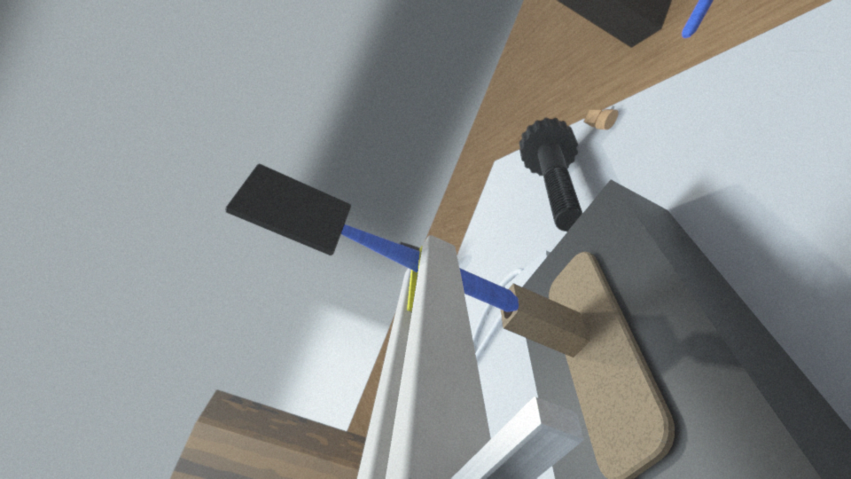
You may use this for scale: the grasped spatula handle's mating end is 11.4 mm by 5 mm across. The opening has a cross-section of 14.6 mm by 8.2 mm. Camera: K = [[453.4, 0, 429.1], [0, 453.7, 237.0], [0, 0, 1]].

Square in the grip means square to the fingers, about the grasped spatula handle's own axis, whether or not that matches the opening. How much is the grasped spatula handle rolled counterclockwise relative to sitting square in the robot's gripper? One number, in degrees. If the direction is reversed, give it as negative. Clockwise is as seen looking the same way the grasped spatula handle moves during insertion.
-7
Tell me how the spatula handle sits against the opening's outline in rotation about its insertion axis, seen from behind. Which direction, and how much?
Clockwise, 7 degrees
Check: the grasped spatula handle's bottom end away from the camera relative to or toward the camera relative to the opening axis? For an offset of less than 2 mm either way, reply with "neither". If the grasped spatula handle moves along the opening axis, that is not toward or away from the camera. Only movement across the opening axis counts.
toward
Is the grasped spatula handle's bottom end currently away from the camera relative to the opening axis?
no
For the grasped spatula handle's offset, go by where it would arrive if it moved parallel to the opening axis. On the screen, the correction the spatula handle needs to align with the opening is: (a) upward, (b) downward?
(b) downward
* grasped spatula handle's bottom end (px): [516, 304]
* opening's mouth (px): [508, 305]
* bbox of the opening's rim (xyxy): [502, 292, 514, 318]
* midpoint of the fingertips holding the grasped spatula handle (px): [429, 258]
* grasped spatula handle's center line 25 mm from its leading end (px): [466, 282]
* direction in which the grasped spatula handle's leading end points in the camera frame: [0.89, 0.40, 0.23]
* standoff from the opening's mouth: 0.1 cm
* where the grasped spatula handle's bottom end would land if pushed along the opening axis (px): [518, 304]
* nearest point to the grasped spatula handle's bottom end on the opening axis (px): [506, 304]
